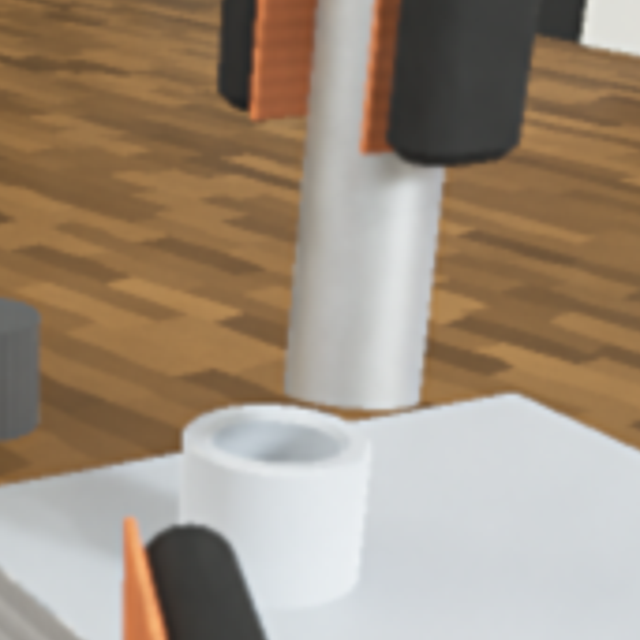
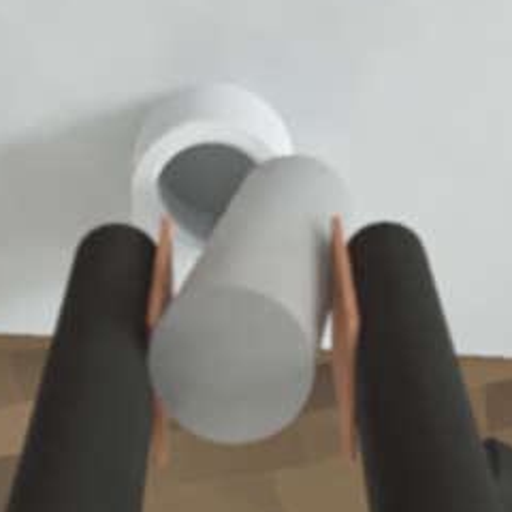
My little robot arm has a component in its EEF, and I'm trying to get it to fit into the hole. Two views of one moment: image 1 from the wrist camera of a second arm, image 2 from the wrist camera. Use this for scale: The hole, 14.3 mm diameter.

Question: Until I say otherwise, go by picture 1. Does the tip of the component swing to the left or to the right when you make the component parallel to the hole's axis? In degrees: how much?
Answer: 0°
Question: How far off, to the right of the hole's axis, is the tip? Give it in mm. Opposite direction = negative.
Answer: 7
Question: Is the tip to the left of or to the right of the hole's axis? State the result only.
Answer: right
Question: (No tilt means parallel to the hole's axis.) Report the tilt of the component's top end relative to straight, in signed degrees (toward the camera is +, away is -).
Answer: -10°
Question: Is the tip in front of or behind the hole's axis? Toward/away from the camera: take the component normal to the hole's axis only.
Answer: in front
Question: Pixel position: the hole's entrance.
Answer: [277, 436]
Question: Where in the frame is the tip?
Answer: [350, 396]
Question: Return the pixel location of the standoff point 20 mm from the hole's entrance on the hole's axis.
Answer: [291, 257]
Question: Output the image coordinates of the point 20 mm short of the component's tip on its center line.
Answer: [370, 199]
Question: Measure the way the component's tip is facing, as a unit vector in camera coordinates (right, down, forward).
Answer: [-0.06, 0.95, 0.31]
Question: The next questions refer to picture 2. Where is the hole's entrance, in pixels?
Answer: [212, 200]
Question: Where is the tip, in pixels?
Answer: [294, 212]
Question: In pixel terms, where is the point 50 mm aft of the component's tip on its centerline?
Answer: [238, 348]
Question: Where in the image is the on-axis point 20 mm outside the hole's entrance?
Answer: [208, 262]
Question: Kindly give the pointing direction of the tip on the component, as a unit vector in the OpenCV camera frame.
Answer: [0.03, -0.31, 0.95]
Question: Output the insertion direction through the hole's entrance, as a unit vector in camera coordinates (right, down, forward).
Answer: [-0.09, -0.42, 0.90]
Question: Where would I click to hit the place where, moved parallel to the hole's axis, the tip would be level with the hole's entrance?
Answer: [292, 190]
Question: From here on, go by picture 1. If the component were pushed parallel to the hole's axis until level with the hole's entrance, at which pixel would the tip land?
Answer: [343, 464]
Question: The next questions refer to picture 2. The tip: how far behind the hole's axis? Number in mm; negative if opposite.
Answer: -1
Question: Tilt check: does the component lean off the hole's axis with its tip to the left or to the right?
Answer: right
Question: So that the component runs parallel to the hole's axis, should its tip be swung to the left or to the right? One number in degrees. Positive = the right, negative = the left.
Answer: -7
